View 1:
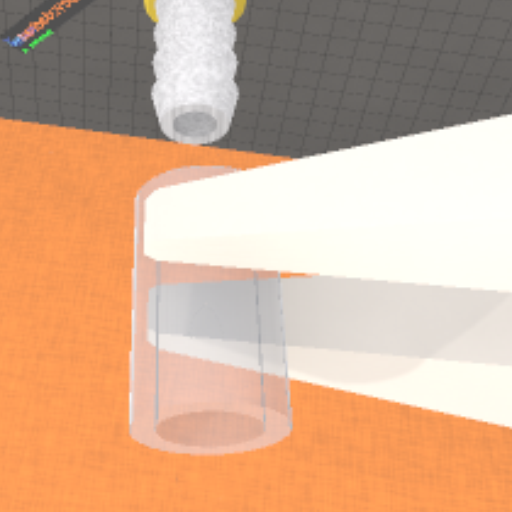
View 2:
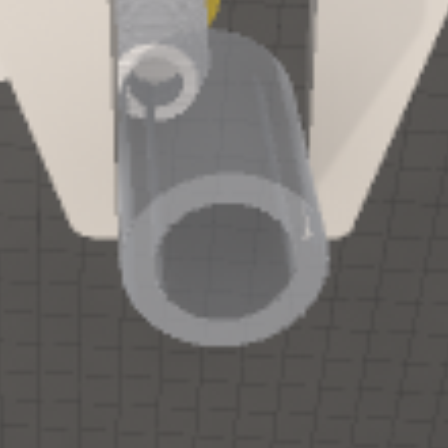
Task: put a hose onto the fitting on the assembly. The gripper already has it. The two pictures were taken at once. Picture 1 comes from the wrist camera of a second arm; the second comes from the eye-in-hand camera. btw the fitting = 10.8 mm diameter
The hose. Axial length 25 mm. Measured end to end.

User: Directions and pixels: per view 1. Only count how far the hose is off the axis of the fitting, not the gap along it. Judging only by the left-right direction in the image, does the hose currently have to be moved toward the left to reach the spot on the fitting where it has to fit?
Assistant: Yes

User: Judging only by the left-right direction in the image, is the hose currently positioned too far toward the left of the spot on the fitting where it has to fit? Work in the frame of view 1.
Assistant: No
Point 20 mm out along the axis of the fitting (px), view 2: (153, 193)
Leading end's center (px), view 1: (204, 200)

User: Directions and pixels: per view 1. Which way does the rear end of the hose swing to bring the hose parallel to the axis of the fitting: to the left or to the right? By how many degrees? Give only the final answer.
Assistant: Left, 0.9°
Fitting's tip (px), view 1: (195, 124)
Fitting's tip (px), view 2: (154, 82)
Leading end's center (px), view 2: (205, 109)
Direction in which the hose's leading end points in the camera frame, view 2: [-0.04, -0.55, 0.84]
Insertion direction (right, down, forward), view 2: [0.00, -0.56, 0.83]
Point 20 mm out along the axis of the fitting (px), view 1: (195, 281)
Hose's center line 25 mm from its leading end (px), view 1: (210, 424)
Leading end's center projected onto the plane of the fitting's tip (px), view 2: (203, 70)
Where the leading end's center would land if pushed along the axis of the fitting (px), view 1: (204, 147)

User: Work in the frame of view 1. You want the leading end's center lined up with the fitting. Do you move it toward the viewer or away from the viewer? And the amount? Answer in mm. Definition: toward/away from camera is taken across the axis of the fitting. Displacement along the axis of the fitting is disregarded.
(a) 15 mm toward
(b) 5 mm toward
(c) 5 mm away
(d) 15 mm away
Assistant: b

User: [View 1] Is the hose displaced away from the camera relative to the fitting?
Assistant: Yes
